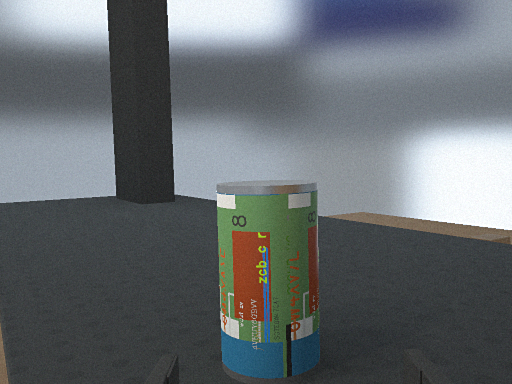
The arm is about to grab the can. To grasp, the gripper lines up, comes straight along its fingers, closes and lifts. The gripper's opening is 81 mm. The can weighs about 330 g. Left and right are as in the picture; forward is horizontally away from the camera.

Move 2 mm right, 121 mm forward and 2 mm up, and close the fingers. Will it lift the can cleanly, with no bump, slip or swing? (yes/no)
no

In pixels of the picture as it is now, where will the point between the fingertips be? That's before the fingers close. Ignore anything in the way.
(279, 278)

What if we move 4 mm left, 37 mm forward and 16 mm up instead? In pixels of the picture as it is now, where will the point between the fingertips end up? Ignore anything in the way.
(274, 298)

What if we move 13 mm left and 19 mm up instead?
(254, 321)
